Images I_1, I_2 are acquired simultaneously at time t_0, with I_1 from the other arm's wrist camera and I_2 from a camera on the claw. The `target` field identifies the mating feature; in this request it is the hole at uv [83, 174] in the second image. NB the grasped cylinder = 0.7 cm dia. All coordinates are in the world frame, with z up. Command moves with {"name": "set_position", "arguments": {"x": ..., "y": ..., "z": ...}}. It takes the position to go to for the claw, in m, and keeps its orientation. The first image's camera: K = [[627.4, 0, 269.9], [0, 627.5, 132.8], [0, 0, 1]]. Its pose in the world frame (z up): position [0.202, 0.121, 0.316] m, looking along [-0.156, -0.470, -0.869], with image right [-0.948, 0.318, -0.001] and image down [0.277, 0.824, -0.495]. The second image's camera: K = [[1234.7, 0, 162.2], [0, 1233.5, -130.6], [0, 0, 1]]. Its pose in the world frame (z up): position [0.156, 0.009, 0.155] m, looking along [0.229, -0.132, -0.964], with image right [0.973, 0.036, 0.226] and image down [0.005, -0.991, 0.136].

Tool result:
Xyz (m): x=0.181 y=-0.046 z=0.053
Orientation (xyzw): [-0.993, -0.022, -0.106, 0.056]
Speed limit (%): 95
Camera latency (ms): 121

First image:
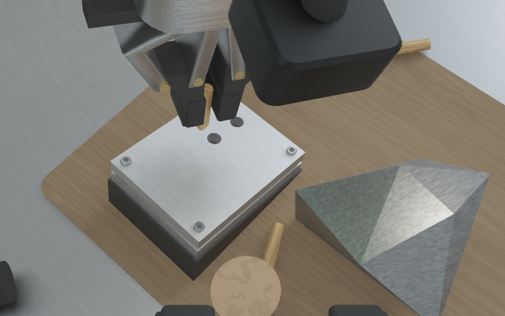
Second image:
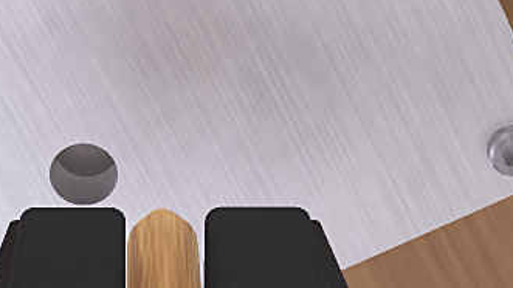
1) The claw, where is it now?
x=0.181 y=-0.046 z=0.053
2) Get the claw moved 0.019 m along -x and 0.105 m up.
{"name": "set_position", "arguments": {"x": 0.162, "y": -0.046, "z": 0.158}}
